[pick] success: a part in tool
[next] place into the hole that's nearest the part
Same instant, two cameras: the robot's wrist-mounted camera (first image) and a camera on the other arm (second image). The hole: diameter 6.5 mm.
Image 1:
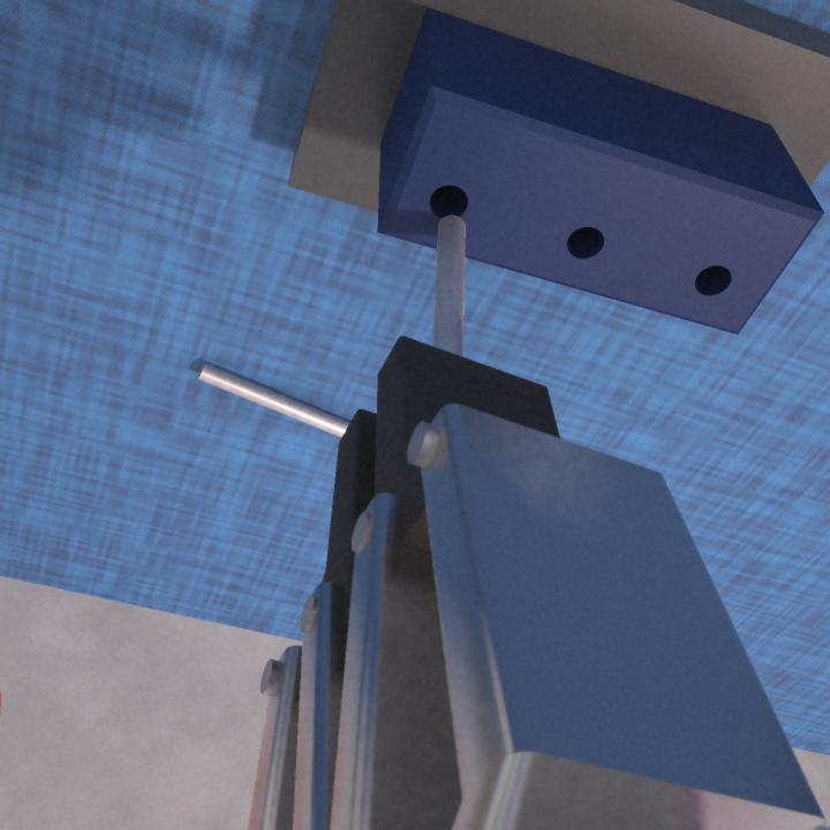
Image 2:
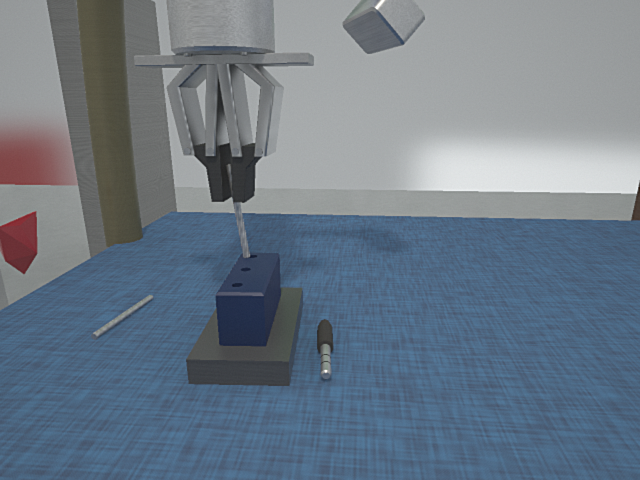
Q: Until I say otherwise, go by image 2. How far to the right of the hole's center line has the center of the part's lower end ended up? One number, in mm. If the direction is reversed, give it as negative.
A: -4.2
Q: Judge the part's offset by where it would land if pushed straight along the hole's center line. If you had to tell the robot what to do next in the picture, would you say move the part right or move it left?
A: I'd say move it right.
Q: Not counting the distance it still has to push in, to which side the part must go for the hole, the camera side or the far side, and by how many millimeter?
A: To the far side, 1.1 mm.
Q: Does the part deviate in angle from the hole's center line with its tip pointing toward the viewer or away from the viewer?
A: toward
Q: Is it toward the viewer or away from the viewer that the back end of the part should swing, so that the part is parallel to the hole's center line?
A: toward
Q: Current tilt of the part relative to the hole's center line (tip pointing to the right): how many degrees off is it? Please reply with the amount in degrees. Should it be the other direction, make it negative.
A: 7.0
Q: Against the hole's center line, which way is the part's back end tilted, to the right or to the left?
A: left
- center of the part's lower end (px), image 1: (451, 226)
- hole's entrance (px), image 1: (448, 202)
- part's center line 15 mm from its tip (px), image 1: (449, 285)
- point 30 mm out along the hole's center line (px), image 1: (456, 309)
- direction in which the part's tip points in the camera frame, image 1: [0.05, -0.76, 0.65]
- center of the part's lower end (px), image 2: (246, 256)
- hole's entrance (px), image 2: (252, 256)
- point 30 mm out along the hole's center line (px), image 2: (250, 215)
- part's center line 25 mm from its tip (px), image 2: (240, 222)
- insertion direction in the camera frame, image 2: [0.00, 0.95, 0.30]
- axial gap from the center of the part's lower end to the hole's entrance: 0.5 mm
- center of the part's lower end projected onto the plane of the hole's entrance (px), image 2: (246, 257)
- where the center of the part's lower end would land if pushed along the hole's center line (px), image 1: (451, 224)
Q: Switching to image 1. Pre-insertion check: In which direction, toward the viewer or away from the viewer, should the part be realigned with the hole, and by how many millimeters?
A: Toward the viewer, 4.4 mm
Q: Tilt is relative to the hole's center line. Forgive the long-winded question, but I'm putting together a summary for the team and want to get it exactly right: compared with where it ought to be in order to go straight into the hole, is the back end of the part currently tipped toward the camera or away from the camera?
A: Away
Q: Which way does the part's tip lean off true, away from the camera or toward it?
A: Toward
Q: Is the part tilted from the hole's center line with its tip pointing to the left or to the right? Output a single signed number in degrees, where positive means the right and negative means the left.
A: 3.9
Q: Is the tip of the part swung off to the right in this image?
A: Yes.
